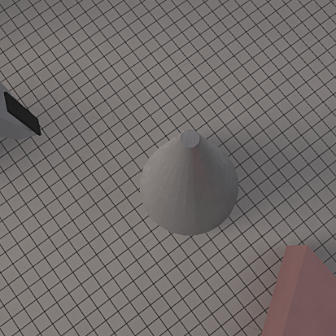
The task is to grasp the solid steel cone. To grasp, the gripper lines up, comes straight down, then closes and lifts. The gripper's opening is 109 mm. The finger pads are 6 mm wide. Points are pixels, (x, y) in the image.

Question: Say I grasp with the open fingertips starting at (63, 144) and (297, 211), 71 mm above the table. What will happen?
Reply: It slips out as the fingers close.
